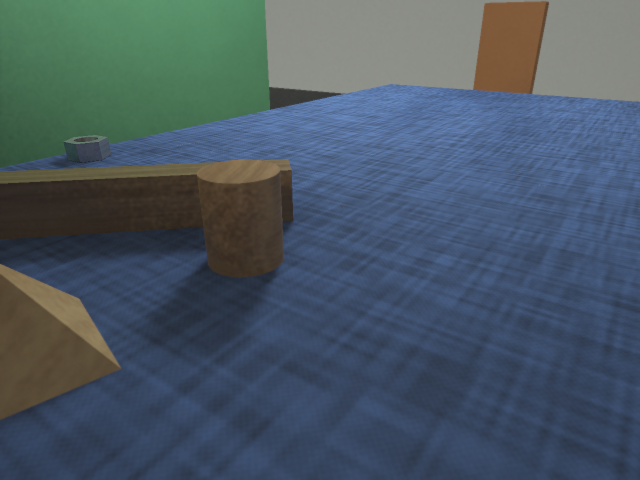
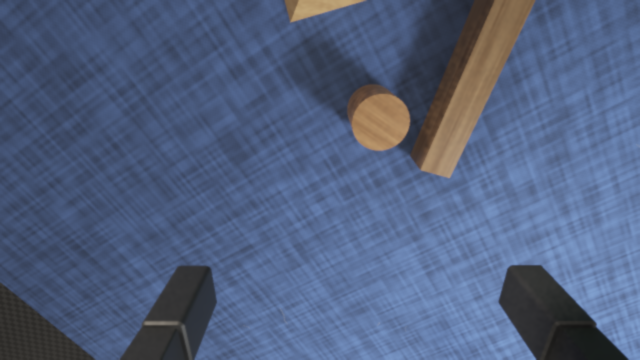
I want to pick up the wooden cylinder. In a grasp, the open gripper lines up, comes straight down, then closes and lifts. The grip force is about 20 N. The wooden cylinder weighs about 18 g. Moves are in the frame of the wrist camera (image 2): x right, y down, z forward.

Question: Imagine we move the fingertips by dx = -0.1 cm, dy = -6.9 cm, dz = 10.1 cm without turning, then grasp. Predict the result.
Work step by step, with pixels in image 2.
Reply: Open fingertips: (267, 115) and (407, 114)
Their height above the table: 2.2 cm
Way in: clear.
The fingers overlap it by 1.6 cm from their tips.
Width at the pads: 3.1 cm
Once gripped, the pads press on it head-on.
Weight: about 18 g
Center of mass: (375, 115), 0.1 cm horizontally from the middle of where it's gripped
The pads can hold that.
Answer: It's held firmly, and lifts cleanly.

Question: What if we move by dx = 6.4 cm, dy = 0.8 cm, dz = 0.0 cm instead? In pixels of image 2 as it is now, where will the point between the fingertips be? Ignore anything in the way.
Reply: (579, 312)

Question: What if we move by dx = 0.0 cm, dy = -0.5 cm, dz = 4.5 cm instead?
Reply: (345, 240)

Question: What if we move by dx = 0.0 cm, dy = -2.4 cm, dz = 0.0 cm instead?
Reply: (357, 200)
